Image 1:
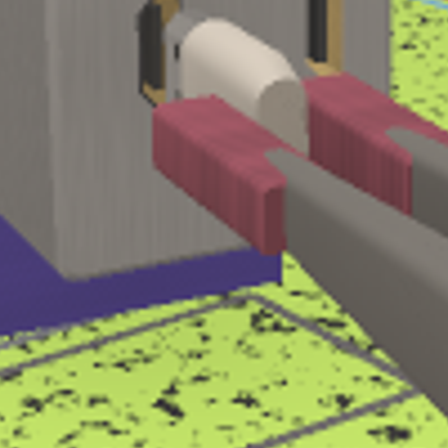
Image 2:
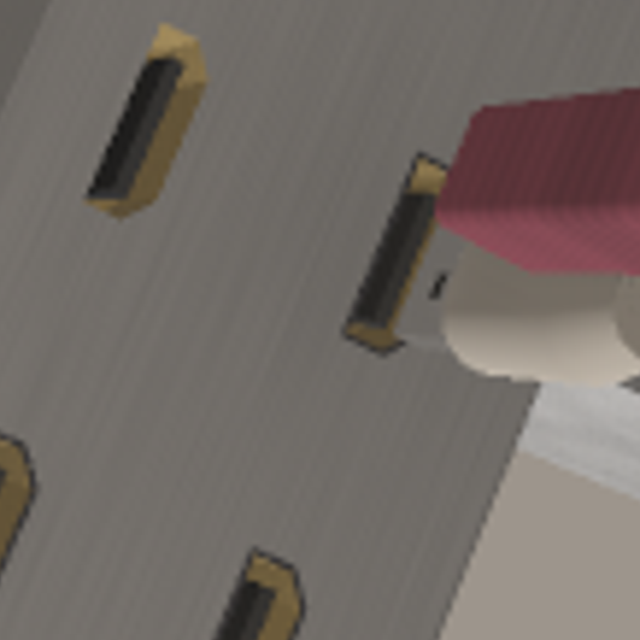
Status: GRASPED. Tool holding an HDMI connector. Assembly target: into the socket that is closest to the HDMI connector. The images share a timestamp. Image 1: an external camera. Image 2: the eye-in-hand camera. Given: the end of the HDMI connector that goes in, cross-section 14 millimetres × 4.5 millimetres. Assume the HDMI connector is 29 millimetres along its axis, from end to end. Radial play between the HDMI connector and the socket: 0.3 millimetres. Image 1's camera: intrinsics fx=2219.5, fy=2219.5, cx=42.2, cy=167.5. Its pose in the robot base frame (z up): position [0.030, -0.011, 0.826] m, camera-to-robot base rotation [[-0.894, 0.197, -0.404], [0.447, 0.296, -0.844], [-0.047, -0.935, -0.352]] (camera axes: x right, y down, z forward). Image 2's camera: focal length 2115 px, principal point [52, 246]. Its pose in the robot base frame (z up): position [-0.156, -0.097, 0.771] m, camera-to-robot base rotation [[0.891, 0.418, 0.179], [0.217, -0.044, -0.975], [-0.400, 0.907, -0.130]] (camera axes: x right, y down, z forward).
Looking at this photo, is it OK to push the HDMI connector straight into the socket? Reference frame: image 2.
Yes. It's lined up and straight, so slide it straight in.
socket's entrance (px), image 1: [160, 50]
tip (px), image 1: [180, 63]
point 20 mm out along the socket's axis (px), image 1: [226, 95]
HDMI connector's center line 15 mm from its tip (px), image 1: [231, 97]
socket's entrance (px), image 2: [412, 259]
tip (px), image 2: [451, 260]
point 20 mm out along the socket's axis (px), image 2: [550, 260]
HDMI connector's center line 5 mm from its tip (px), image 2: [484, 260]
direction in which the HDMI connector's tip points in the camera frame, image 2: [-0.31, 0.00, 0.95]
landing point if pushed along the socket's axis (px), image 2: [411, 259]
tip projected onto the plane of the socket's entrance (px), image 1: [161, 50]
